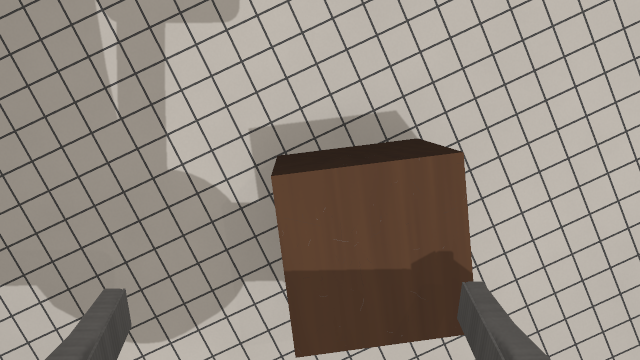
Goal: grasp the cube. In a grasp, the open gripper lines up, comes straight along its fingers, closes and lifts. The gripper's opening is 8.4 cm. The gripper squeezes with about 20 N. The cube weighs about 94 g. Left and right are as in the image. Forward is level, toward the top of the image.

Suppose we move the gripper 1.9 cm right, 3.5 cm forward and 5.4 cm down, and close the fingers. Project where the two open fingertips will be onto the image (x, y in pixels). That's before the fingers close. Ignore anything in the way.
(228, 148) and (468, 146)

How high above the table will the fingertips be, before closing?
1.6 cm

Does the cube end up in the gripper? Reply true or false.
true

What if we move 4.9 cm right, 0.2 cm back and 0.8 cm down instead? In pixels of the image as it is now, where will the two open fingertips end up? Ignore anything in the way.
(322, 300) and (623, 294)

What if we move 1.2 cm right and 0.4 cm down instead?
(180, 300) and (499, 294)

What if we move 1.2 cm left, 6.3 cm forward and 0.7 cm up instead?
(46, 46) and (427, 47)

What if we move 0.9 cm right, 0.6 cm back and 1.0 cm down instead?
(173, 312) and (477, 305)

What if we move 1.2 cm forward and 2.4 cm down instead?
(152, 236) and (436, 231)
